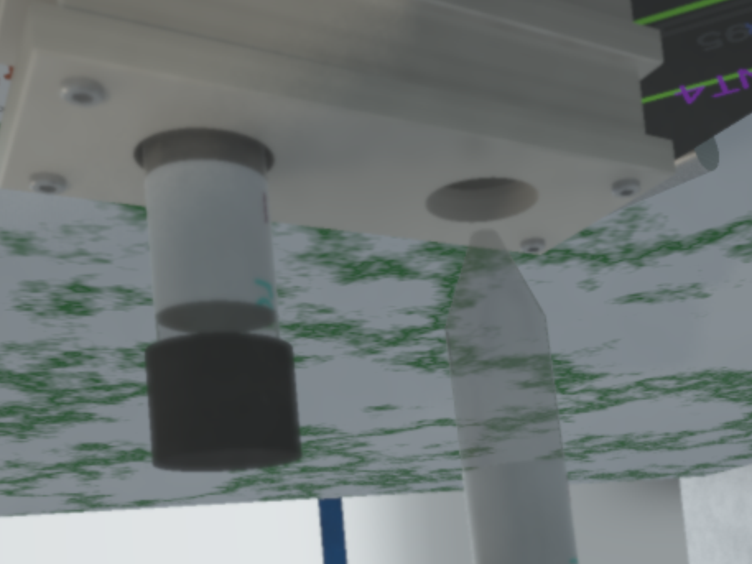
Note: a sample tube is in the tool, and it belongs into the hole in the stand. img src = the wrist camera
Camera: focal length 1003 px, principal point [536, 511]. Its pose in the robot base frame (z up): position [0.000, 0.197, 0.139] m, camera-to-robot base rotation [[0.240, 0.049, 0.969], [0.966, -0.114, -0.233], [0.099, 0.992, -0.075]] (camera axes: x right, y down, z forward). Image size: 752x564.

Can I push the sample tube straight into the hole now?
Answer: Not yet. Move the sample tube 4.0 mm farther from the camera. Then push it straight in.
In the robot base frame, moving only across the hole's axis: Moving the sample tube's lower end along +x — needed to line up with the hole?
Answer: yes
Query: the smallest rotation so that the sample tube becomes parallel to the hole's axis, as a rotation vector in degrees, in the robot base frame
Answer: [1, -2, 0]
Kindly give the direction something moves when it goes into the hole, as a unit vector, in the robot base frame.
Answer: [0.00, 0.00, -1.00]
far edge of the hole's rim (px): [484, 221]
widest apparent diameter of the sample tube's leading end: 25 px
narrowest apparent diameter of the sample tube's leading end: 8 px
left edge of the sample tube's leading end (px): [471, 235]
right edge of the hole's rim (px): [538, 195]
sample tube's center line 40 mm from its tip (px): [517, 496]
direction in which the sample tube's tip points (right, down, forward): [-0.13, -0.99, 0.05]
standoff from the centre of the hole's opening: 6.7 mm
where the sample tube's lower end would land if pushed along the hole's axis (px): [479, 190]
